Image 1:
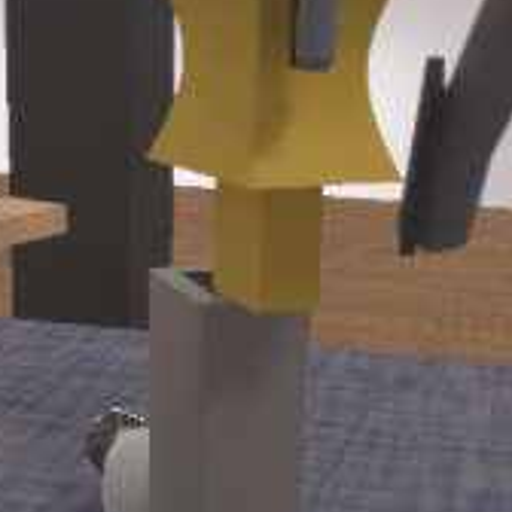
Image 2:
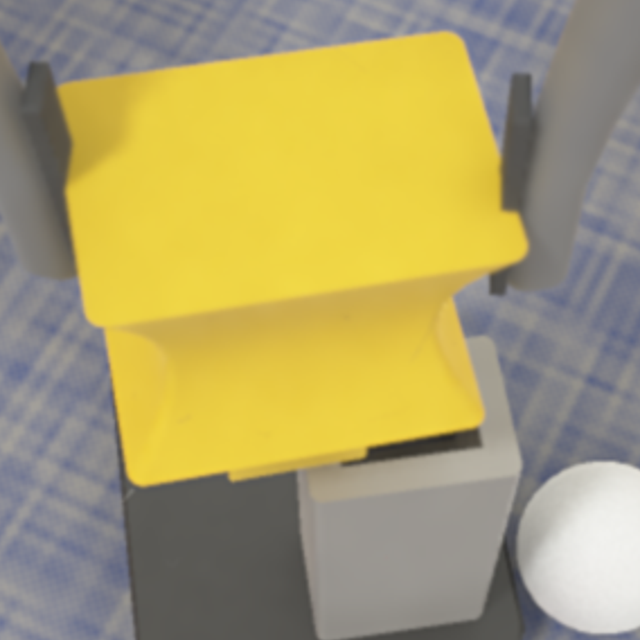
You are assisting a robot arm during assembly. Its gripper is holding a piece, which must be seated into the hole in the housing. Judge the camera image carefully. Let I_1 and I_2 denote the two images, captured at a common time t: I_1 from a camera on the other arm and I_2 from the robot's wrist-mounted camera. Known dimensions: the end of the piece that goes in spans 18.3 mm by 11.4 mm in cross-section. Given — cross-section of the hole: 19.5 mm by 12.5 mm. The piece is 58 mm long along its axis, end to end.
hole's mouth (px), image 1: (228, 282)
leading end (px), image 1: (264, 300)
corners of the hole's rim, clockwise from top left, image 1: (178, 272), (239, 268), (280, 292), (216, 296)
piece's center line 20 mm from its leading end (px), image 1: (268, 185)
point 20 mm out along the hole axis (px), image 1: (231, 173)
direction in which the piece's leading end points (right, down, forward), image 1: [-0.03, 0.96, 0.29]
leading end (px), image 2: (290, 433)
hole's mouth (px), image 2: (404, 416)
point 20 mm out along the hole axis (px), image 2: (411, 342)
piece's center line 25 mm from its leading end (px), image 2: (288, 340)
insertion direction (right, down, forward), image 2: [-0.03, 0.44, 0.90]
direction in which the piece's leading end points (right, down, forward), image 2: [-0.05, 0.44, 0.90]
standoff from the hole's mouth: 0.000 m
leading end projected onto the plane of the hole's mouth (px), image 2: (290, 434)
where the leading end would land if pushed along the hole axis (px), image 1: (264, 302)
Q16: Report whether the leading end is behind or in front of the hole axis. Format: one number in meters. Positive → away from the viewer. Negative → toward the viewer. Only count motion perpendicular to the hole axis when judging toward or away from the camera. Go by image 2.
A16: -0.003
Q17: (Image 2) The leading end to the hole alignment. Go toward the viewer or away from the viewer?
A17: away
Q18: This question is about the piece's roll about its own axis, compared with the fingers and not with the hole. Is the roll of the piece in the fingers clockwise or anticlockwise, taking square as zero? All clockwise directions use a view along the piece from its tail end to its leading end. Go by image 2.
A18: anticlockwise
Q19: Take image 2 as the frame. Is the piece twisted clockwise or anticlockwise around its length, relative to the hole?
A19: anticlockwise
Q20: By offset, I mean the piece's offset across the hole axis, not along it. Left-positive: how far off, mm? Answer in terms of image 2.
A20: 16 mm
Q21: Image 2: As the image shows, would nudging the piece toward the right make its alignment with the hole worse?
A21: No
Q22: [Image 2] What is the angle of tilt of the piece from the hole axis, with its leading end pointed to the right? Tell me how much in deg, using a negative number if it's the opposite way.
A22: -1
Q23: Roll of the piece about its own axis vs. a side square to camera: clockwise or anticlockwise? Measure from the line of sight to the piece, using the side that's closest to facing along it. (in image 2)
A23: anticlockwise
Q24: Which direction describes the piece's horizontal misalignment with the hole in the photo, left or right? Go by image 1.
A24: Right
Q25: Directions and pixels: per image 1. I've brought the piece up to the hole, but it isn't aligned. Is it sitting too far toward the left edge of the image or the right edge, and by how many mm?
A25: The right edge, 7 mm
